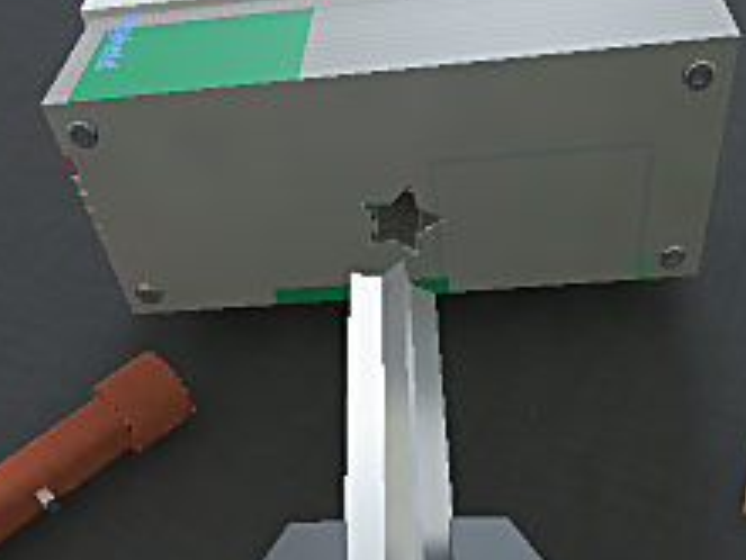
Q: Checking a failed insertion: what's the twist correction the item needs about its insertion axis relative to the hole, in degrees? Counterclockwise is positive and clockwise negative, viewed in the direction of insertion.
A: 5°
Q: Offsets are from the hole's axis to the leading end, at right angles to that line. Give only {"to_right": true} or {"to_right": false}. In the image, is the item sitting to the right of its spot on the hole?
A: {"to_right": false}
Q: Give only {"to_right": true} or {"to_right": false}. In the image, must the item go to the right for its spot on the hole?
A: {"to_right": true}
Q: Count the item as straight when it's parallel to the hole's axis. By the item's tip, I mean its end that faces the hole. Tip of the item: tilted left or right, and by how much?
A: Left by 3°
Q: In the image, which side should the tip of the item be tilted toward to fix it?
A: Right
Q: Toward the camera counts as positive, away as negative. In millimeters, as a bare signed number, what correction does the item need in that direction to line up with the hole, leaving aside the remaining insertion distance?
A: -3.6
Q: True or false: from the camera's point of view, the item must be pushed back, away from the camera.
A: True
